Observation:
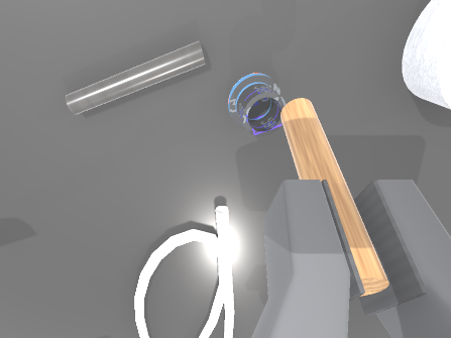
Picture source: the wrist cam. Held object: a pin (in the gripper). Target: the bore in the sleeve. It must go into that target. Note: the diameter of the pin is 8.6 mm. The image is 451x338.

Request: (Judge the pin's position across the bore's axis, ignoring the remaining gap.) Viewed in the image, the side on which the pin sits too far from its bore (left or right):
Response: Right
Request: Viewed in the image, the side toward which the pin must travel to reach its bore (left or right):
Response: Left
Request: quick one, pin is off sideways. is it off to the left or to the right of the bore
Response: to the right
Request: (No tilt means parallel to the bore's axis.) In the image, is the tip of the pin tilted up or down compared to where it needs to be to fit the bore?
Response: up
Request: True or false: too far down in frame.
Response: False
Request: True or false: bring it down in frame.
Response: True
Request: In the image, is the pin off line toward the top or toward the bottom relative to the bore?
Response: Toward the top
